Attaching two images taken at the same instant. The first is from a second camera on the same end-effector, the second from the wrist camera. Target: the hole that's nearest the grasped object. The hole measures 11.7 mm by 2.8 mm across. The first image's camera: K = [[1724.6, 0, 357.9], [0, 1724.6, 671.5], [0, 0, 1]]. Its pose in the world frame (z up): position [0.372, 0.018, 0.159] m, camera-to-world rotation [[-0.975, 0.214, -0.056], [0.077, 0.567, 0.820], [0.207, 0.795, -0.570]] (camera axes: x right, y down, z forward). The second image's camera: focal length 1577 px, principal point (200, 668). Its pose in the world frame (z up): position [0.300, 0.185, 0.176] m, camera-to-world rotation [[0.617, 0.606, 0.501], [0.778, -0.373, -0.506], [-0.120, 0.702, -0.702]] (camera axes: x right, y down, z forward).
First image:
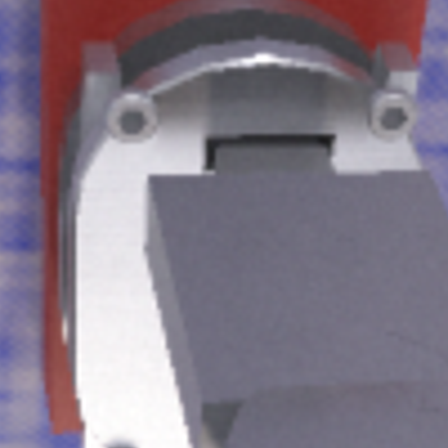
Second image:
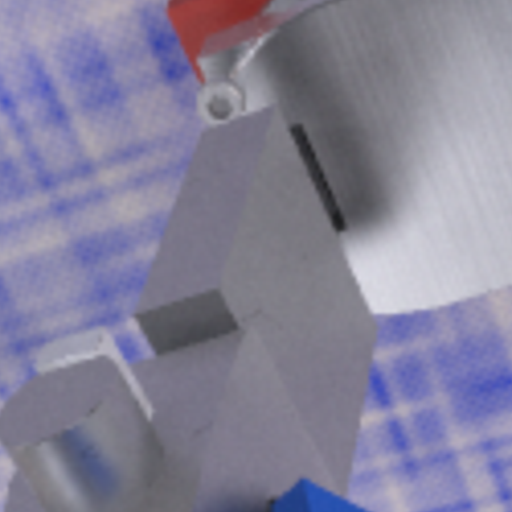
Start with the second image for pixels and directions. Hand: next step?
It's lined up and straight, so guide it straight in.
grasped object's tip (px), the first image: (269, 156)
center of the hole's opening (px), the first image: (268, 153)
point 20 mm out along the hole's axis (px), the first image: (309, 277)
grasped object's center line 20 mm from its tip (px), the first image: (309, 279)
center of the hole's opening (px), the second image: (307, 183)
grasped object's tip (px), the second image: (306, 186)
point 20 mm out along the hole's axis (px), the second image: (278, 288)
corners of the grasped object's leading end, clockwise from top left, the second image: (276, 146), (295, 139), (334, 225), (315, 231)
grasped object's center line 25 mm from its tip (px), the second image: (269, 321)
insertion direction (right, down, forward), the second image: [0.18, -0.72, 0.67]
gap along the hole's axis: 1 mm
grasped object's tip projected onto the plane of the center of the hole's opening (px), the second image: (306, 184)
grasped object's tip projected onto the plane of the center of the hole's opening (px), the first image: (268, 153)
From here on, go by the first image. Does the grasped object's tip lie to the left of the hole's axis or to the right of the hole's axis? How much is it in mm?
0 mm
